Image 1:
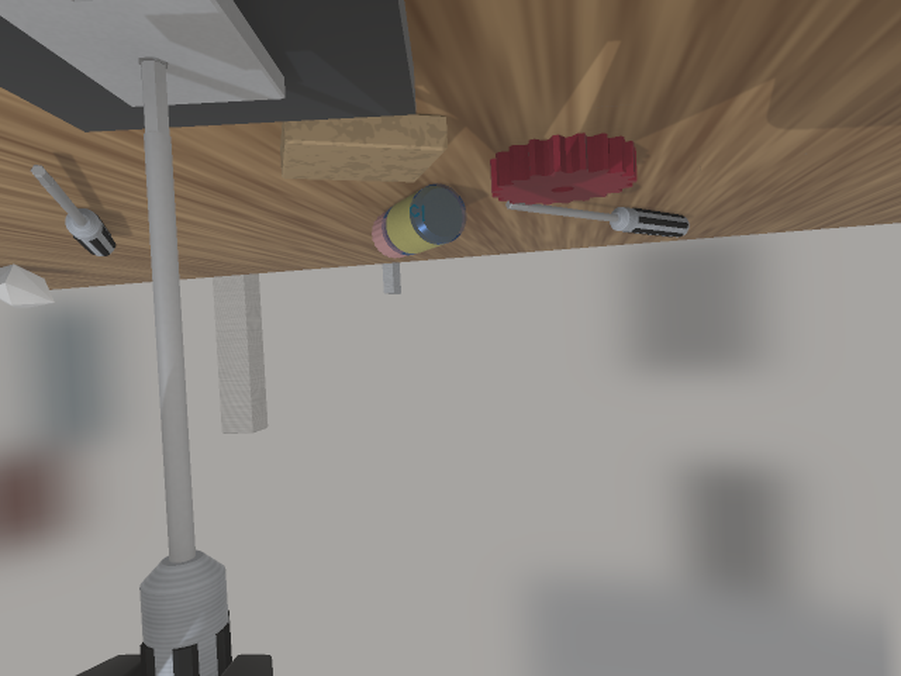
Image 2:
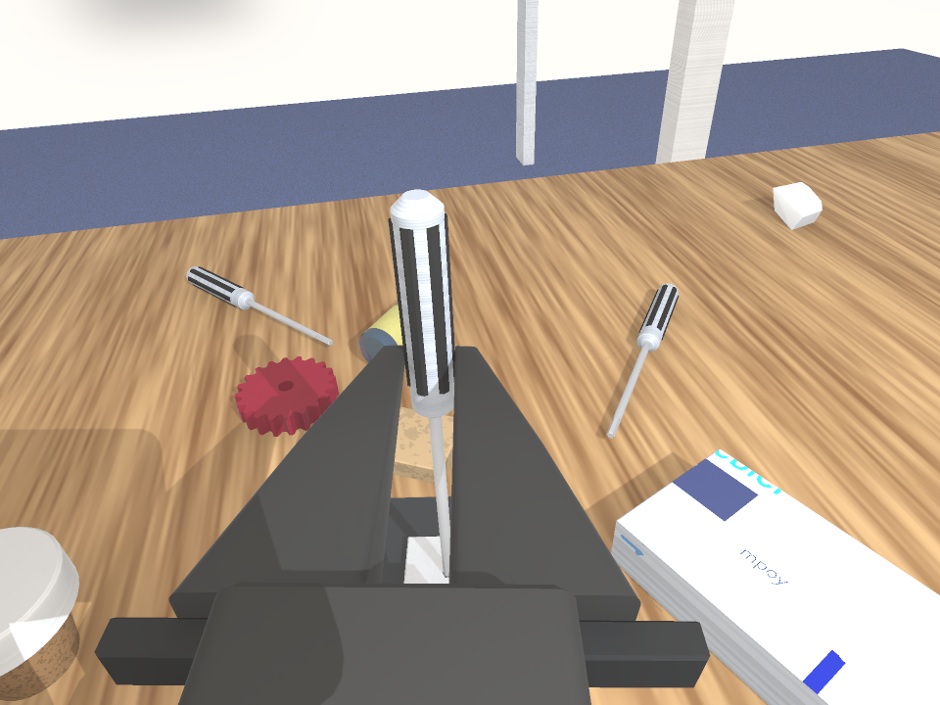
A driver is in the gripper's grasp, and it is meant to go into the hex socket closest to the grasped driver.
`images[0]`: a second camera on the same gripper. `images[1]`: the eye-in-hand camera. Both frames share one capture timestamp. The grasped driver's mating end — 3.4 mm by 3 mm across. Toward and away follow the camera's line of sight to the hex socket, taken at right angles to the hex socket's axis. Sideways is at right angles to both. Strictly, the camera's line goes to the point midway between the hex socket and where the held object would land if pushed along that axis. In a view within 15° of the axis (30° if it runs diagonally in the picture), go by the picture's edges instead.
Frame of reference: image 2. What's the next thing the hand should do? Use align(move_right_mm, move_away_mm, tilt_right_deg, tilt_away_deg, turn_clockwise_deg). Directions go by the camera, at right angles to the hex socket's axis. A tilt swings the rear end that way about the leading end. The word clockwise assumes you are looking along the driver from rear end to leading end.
align(0.0, 0.1, 0, 0, 0)
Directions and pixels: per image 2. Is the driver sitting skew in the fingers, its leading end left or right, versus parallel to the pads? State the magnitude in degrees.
3 deg right
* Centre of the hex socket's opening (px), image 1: (153, 63)
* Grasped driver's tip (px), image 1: (153, 64)
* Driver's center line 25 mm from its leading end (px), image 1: (163, 243)
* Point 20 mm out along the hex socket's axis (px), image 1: (162, 206)
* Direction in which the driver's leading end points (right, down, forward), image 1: [-0.05, -1.00, -0.02]
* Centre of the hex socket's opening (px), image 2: (448, 572)
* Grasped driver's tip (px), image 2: (448, 572)
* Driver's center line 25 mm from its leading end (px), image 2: (444, 522)
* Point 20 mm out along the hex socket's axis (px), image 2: (444, 533)
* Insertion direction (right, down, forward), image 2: [0.03, 0.80, 0.59]
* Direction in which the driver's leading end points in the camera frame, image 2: [0.03, 0.80, 0.59]
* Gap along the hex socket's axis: 0 mm
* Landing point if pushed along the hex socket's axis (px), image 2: (448, 572)
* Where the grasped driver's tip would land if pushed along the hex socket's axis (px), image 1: (153, 63)
